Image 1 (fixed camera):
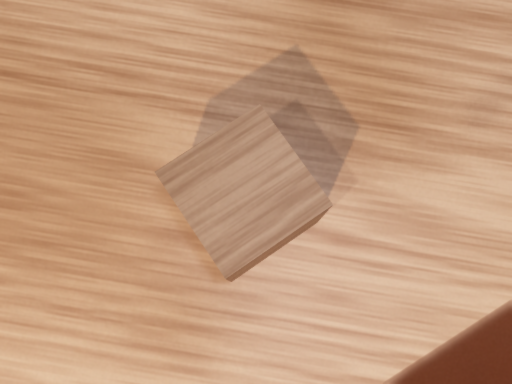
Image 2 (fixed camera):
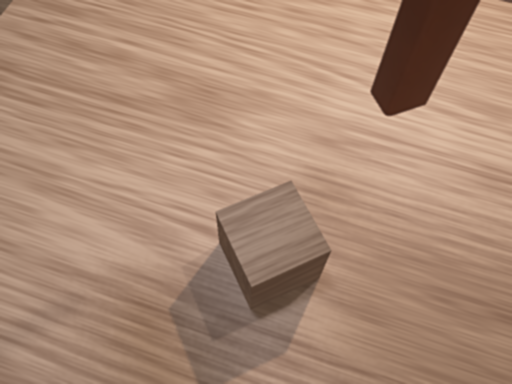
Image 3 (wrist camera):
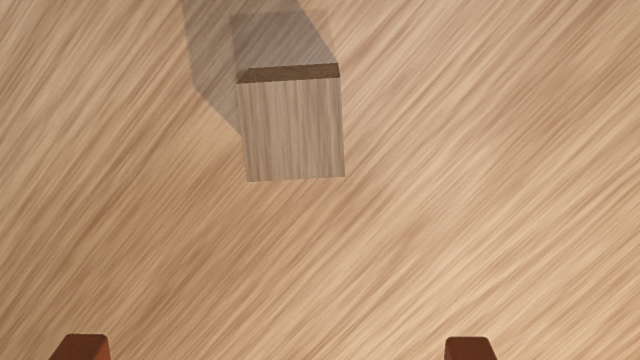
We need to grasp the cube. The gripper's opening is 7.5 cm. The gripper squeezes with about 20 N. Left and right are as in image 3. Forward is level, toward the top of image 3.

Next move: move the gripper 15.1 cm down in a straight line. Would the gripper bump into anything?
No.
